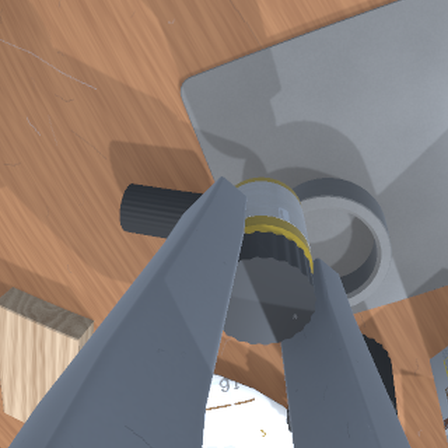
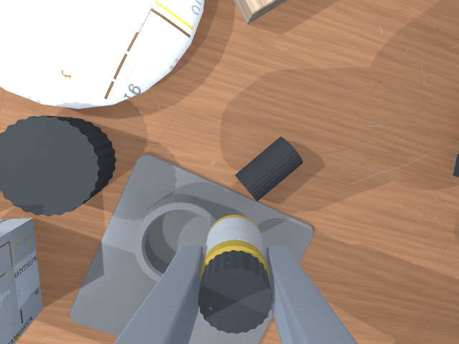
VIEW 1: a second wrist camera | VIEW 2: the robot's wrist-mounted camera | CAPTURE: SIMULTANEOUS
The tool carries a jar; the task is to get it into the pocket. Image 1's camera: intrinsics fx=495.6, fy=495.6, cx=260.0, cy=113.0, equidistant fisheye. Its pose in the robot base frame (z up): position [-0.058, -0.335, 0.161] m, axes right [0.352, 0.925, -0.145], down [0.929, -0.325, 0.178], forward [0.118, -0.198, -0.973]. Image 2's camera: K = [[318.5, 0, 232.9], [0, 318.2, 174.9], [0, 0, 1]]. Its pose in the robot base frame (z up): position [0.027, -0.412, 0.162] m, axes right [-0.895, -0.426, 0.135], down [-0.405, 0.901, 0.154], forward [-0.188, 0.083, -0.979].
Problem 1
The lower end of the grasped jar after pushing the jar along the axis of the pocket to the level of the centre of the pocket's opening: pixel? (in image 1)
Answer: (262, 210)
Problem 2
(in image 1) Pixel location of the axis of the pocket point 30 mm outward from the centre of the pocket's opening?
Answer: (323, 308)
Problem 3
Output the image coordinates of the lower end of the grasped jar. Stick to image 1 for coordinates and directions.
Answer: (261, 213)
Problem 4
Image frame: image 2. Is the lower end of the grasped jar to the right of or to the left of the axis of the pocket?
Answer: Right
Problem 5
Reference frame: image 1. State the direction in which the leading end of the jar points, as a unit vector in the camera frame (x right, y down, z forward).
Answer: [0.00, -0.22, 0.97]
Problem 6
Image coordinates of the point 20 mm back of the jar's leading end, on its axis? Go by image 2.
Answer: (234, 259)
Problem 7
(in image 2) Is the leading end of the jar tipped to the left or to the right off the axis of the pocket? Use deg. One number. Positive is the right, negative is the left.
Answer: 8.2
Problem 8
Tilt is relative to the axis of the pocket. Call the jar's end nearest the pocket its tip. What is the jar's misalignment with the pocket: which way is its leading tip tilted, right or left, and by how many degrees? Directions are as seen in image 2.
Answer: Right, 8.2 degrees
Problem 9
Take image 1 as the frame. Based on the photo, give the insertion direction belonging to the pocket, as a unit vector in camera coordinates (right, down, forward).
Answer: [0.15, -0.18, 0.97]
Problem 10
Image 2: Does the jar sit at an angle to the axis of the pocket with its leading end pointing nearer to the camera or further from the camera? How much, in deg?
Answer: 2.9 degrees nearer
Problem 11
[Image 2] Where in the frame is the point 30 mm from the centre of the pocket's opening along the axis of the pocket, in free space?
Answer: (177, 276)
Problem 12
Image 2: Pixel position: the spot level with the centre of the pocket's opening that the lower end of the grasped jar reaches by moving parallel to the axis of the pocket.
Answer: (233, 236)
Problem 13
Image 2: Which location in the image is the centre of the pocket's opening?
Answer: (180, 245)
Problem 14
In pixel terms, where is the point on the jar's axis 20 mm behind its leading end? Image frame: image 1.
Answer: (261, 244)
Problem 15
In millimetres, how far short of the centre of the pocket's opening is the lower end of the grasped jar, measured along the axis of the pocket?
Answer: 2.7 mm
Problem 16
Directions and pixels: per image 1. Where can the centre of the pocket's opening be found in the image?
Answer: (326, 256)
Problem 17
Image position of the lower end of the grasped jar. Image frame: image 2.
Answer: (234, 238)
